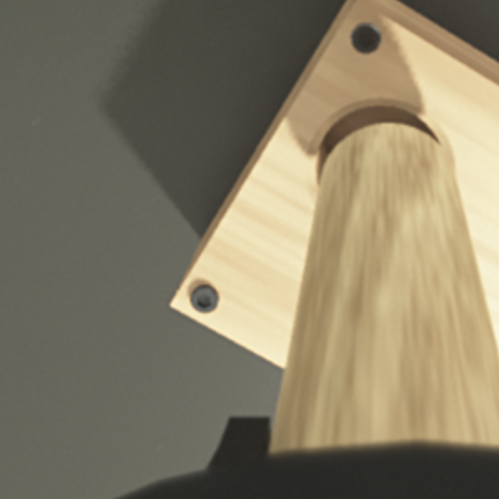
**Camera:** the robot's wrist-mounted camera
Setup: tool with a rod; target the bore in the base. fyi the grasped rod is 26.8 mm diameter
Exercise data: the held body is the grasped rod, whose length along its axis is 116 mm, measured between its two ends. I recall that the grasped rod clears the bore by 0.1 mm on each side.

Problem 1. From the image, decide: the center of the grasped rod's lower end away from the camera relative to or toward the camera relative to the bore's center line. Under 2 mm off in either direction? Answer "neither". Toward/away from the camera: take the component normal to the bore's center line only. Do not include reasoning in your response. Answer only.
neither

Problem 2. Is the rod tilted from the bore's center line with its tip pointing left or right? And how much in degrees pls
0°

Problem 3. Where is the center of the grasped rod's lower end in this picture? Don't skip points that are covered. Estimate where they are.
[388, 190]

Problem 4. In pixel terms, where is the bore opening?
[380, 171]

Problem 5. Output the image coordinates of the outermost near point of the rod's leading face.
[387, 123]

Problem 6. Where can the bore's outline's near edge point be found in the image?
[379, 107]

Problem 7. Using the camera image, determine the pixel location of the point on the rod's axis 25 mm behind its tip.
[389, 236]

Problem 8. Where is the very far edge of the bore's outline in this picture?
[381, 233]

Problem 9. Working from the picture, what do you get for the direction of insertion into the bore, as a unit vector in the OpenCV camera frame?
[0.00, -0.25, 0.97]

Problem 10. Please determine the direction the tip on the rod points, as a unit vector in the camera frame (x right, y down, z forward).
[0.00, -0.25, 0.97]

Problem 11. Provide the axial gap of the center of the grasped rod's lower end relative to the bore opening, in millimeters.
12.2

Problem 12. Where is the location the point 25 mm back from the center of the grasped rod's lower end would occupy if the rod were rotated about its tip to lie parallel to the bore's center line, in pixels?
[389, 236]

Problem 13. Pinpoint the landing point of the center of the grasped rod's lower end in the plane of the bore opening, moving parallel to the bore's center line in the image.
[388, 171]

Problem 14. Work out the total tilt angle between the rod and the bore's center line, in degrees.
0
